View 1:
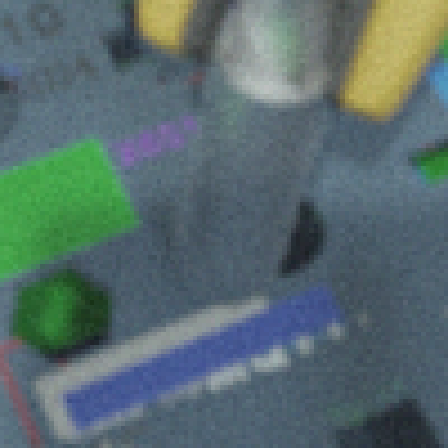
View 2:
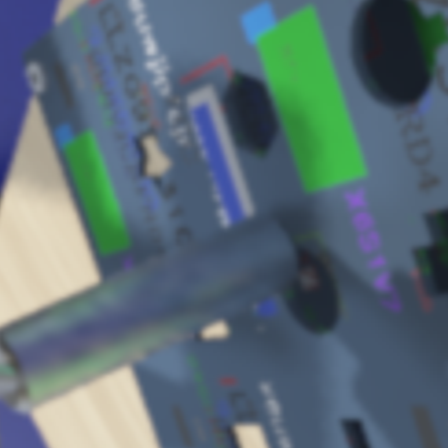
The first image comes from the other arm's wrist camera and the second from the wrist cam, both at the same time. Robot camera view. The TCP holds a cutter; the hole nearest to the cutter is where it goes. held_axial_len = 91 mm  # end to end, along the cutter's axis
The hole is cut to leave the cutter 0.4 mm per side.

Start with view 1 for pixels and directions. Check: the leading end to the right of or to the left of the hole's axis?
Left
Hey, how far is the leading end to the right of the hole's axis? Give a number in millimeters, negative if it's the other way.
-4.0
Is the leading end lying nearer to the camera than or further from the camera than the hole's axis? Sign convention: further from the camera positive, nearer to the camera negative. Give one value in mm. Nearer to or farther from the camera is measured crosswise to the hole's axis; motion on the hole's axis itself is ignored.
-5.4
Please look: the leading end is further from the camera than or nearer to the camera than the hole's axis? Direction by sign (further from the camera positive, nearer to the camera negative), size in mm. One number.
-5.4
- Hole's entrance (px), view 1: (269, 228)
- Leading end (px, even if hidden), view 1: (225, 263)
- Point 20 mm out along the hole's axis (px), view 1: (286, 128)
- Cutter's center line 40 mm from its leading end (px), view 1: (279, 43)
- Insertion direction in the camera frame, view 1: [-0.01, 0.52, 0.85]
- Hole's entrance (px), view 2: (308, 291)
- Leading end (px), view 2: (276, 249)
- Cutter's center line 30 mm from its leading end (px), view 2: (77, 340)
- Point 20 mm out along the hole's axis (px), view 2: (176, 345)
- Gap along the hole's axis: 1.0 mm
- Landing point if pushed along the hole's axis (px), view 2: (282, 247)
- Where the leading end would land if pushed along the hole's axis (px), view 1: (224, 267)
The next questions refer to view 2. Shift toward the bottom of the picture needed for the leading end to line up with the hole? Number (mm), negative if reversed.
+6.5
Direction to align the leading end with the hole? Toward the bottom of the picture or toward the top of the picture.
Down
